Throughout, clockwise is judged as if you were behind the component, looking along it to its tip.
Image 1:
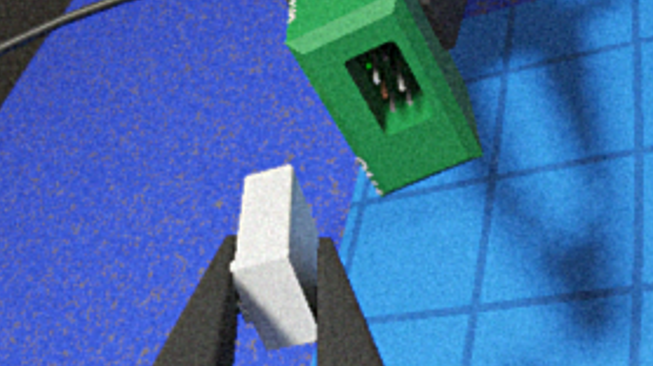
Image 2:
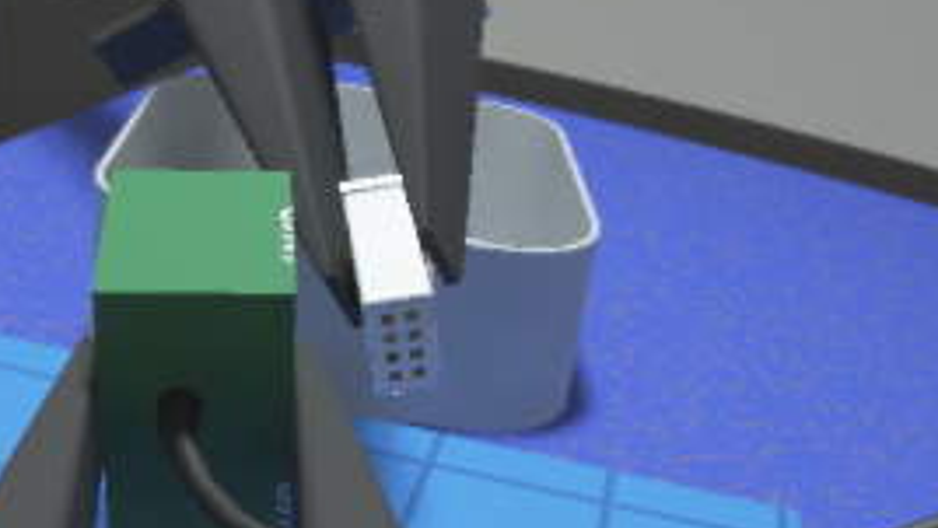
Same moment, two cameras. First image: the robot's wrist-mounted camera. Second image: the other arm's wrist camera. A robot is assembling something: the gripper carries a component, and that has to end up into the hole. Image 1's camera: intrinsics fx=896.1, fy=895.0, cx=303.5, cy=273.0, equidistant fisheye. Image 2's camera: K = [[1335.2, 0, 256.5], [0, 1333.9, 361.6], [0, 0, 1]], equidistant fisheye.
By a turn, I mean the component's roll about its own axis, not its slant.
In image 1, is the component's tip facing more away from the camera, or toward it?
Away
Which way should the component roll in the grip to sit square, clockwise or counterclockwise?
Clockwise
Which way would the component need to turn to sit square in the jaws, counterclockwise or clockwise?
Clockwise
